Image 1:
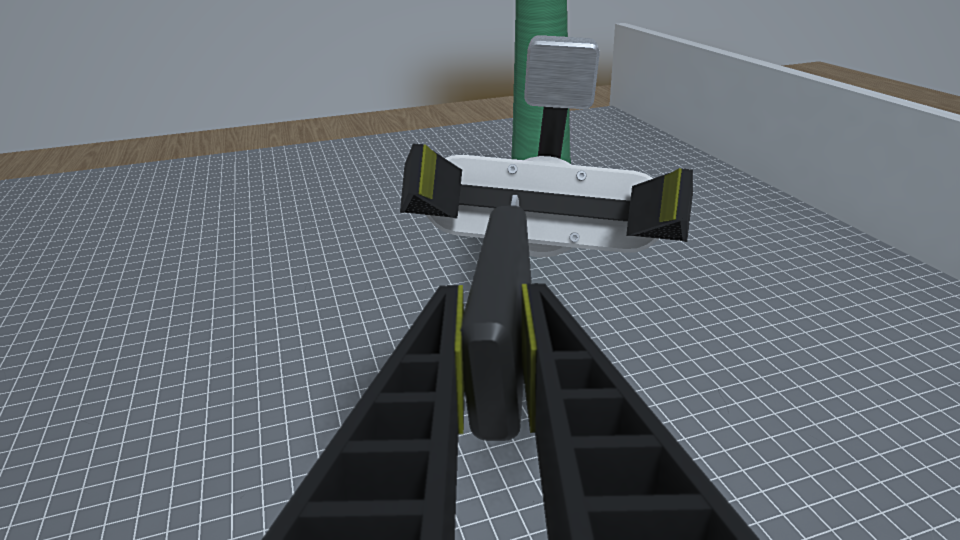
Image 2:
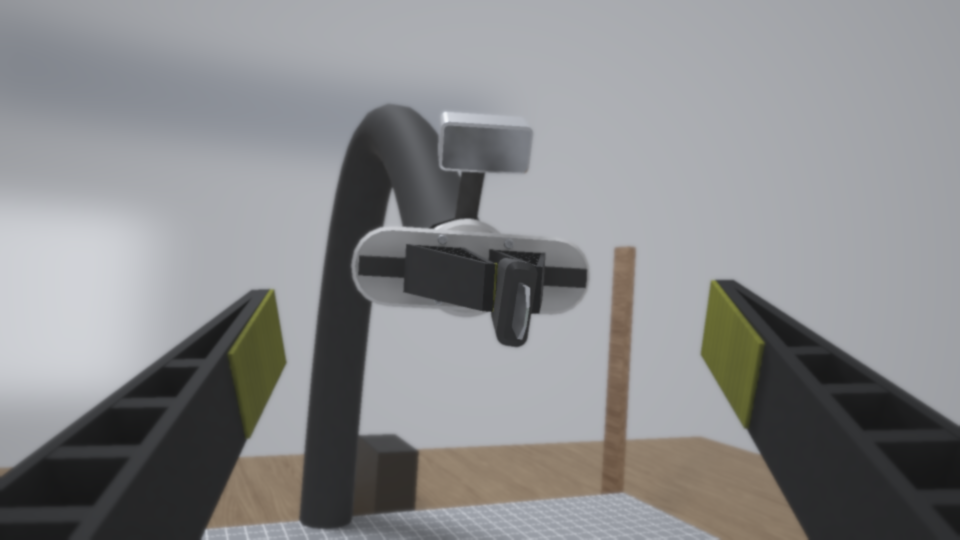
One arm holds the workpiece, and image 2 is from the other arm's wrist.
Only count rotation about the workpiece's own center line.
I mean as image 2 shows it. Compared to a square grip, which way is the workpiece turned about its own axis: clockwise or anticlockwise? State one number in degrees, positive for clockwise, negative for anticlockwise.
5
